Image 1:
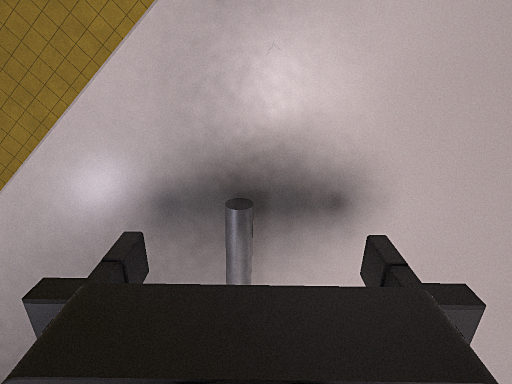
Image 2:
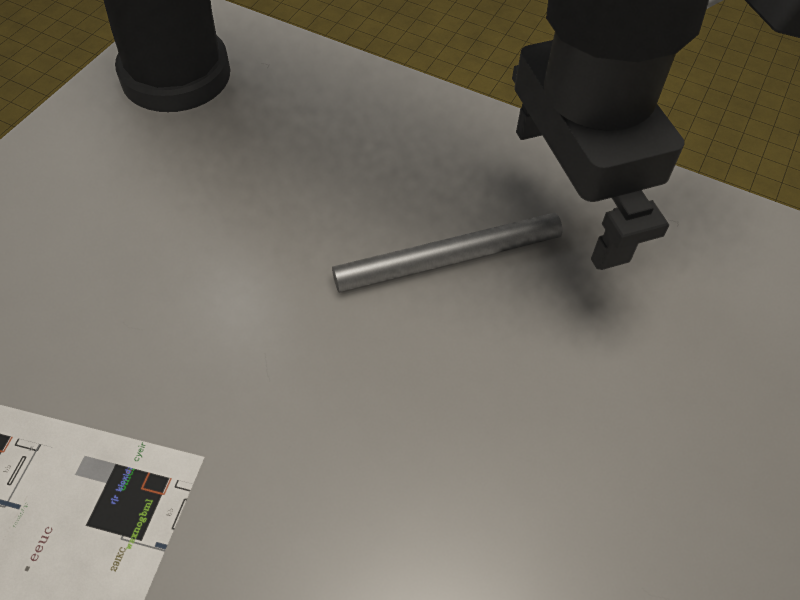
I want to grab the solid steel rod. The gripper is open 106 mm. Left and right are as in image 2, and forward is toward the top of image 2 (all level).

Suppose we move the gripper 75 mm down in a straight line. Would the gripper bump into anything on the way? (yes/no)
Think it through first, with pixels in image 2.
Path of the gripper's tip: [570, 192] to [549, 260]
Height above the table: 56 mm to -19 mm
After 57 mm, a finger hits the table at [578, 319].
Answer: yes
